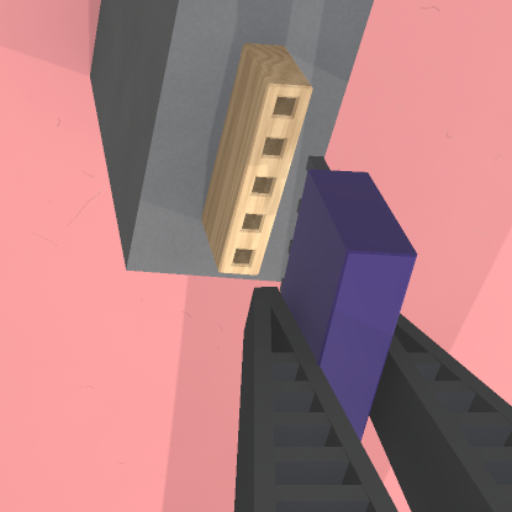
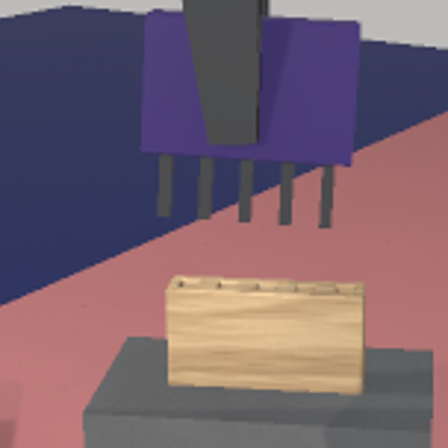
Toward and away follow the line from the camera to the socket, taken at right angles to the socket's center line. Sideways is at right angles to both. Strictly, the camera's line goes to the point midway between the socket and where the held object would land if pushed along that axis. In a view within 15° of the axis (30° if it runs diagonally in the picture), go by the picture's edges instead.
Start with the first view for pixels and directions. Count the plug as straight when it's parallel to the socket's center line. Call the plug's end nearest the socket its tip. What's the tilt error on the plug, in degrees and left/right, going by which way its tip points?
2° right
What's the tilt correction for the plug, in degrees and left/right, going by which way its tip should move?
2° left
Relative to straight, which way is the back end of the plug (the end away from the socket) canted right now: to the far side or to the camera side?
Camera side
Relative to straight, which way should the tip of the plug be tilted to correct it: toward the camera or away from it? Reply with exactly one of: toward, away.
toward
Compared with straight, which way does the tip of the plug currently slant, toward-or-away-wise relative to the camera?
Away from the camera
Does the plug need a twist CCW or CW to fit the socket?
It needs a 3° twist CW.
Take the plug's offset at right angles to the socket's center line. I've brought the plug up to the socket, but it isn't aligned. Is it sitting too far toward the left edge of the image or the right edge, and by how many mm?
The right edge, 0.8 mm
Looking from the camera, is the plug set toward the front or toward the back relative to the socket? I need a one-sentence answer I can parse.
It is set toward the back.
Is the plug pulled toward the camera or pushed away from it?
pushed
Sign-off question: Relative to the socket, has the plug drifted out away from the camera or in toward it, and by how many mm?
Out away from the camera, 5.1 mm
